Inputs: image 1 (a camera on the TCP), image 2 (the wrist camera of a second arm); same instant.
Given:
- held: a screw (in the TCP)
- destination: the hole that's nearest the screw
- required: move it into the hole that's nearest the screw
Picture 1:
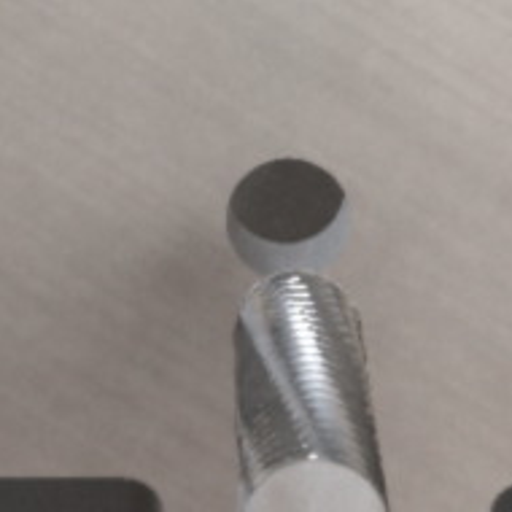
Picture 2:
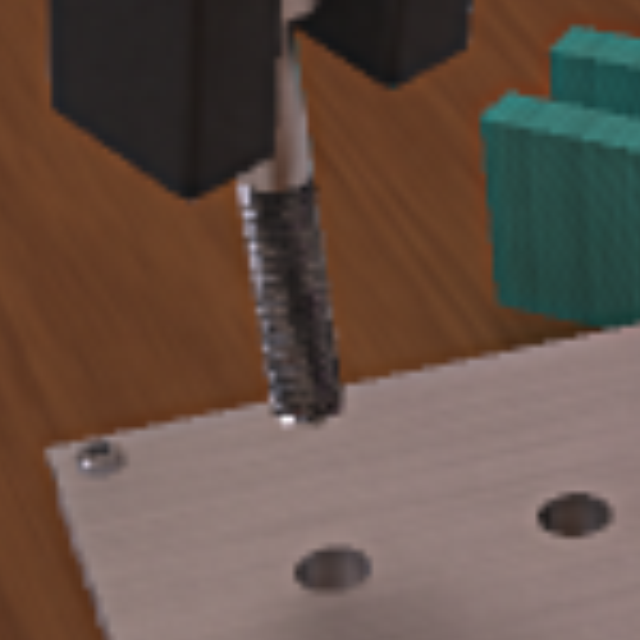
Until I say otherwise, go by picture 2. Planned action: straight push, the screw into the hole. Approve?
Yes. It's lined up and straight, so slide it straight in.
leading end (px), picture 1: (297, 330)
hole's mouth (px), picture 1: (288, 219)
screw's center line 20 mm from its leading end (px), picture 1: (309, 466)
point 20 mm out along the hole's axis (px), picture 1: (297, 324)
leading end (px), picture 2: (308, 408)
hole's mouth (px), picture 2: (333, 570)
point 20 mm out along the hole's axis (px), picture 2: (312, 421)
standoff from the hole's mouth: 21.6 mm
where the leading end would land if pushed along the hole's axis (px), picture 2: (331, 569)
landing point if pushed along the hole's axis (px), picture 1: (287, 215)
